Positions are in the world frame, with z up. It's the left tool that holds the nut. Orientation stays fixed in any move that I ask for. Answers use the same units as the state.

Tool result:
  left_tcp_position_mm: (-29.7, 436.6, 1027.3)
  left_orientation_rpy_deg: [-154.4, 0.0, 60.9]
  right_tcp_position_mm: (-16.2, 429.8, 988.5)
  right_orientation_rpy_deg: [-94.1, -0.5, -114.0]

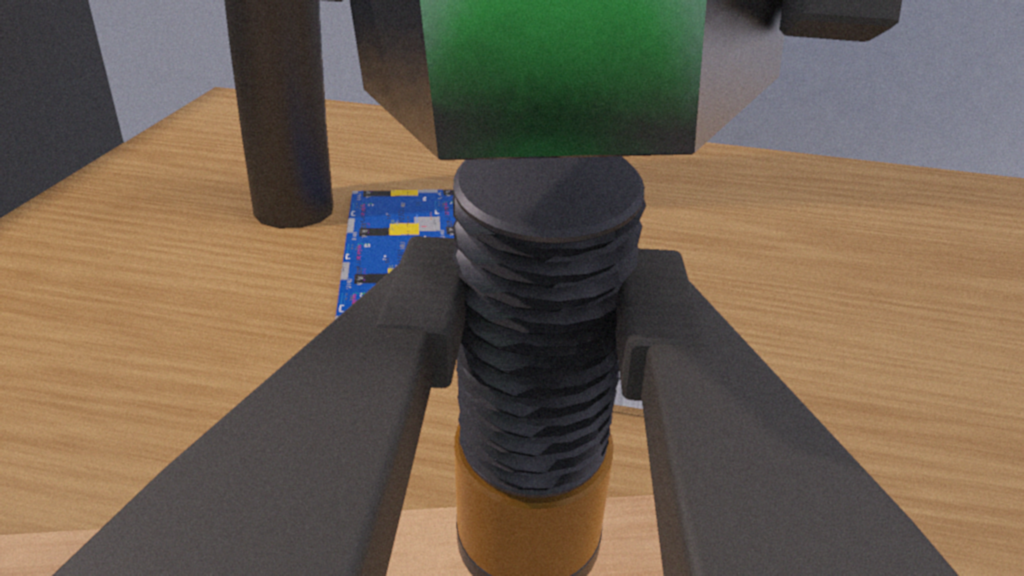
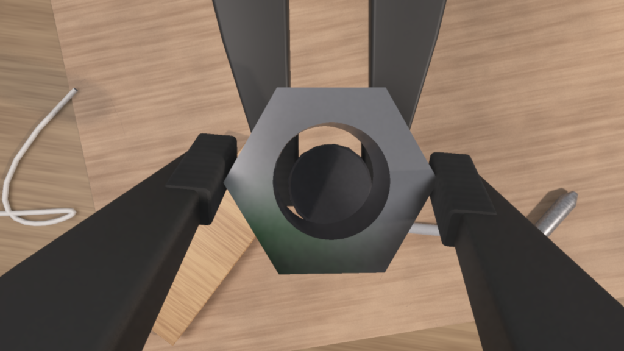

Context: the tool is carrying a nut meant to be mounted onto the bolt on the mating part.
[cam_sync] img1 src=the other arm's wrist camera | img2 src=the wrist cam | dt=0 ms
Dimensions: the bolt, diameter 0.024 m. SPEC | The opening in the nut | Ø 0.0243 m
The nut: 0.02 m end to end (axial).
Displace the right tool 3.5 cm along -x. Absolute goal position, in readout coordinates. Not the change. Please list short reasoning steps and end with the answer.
Now at (-16.2, 429.8, 988.5)
Move by (-35.0, 0.0, 0.0)
x: -16.2 - 35.0 = -51.2
y: 429.8 + 0.0 = 429.8
z: 988.5 + 0.0 = 988.5
Answer: (-51.2, 429.8, 988.5)
